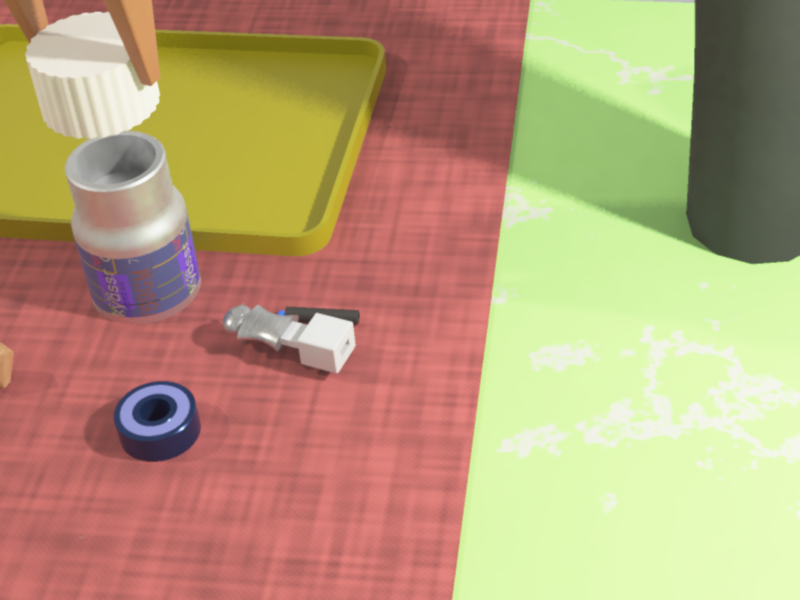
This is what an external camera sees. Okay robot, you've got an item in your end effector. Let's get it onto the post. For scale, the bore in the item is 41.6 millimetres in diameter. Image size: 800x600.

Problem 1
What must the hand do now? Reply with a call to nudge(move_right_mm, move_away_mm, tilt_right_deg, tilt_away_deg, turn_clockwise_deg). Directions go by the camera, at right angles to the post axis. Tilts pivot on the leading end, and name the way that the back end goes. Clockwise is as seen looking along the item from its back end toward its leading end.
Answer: nudge(0.0, 0.0, 0, 0, 0)

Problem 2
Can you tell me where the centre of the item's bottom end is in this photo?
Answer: (101, 103)

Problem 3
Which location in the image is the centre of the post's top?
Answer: (114, 159)

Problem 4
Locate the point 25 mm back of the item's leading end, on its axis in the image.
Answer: (87, 48)

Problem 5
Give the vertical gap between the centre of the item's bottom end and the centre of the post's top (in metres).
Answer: 0.0265 m

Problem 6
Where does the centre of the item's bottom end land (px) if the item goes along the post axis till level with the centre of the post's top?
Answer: (114, 159)

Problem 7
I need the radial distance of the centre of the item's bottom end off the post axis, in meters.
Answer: 0.0000 m
